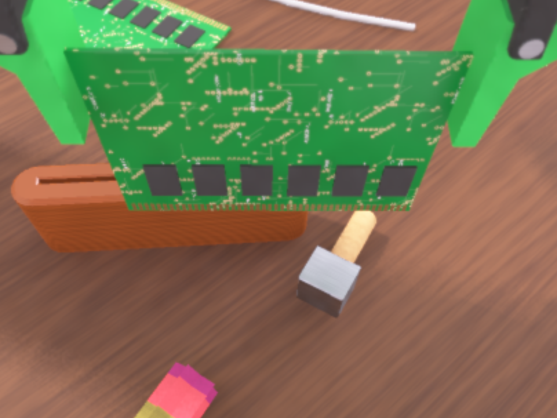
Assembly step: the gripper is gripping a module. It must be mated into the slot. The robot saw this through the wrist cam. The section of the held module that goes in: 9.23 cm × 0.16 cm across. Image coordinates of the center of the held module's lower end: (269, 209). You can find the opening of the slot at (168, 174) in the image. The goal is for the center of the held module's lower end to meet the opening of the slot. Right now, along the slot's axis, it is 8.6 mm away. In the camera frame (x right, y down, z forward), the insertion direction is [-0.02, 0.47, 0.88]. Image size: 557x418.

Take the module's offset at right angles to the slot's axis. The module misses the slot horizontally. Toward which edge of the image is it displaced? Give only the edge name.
right
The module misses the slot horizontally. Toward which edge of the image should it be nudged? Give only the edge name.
left
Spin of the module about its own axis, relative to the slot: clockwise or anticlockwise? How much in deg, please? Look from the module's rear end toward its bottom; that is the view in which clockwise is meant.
clockwise, 4°
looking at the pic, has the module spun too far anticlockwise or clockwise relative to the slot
clockwise
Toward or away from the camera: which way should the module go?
Away from the camera
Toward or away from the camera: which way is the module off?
Toward the camera
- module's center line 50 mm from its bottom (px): (269, 98)
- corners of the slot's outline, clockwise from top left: (43, 178), (291, 166), (292, 171), (42, 183)
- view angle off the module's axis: 33°
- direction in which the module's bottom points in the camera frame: [-0.02, 0.47, 0.88]
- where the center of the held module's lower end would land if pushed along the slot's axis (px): (269, 222)
